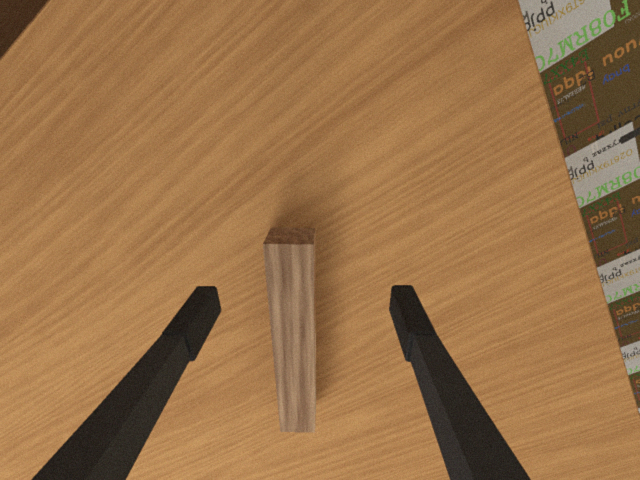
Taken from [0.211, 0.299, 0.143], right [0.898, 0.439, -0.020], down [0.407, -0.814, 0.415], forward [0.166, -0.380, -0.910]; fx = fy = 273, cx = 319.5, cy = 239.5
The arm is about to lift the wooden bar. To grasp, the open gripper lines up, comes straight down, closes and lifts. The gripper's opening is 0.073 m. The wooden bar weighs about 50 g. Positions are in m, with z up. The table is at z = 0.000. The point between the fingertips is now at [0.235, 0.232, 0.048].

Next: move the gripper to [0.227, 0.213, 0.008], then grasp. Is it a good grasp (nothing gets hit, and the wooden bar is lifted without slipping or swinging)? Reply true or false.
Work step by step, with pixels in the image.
Open fingertips: [221, 275] and [346, 274]
Their height above the table: 0.008 m
Way in: clear.
The fingers overlap it by 0.014 m from their tips.
Width at the pads: 0.025 m
Once gripped, the pads press on it head-on.
Weight: about 50 g
Center of mass: [295, 342], 0.049 m horizontally from the middle of where it's gripped
The pads can hold that.
Answer: true

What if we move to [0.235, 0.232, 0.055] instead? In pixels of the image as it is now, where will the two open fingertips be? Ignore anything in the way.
[213, 310] and [393, 309]

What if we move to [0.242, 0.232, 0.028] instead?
[247, 280] and [394, 280]

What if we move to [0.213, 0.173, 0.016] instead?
[174, 323] and [294, 323]

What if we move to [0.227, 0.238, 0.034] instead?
[218, 266] and [376, 265]

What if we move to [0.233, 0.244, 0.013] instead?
[246, 239] and [385, 238]

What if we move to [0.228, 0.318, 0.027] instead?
[290, 89] and [489, 85]

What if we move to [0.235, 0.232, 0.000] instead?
[248, 249] and [372, 248]
